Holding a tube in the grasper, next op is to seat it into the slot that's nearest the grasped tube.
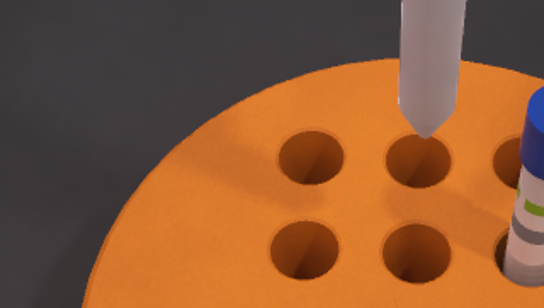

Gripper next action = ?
It's lined up and straight, so guide it straight in.
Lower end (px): (424, 132)
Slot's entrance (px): (417, 251)
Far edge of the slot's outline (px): (419, 222)
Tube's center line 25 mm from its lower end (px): (431, 30)
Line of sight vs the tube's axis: 36°
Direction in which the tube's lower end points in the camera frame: [-0.01, 0.52, 0.85]
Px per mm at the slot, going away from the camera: 4.7
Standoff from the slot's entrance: 35.6 mm
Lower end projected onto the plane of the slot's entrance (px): (417, 245)
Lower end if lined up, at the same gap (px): (424, 139)
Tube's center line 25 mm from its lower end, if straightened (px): (431, 30)
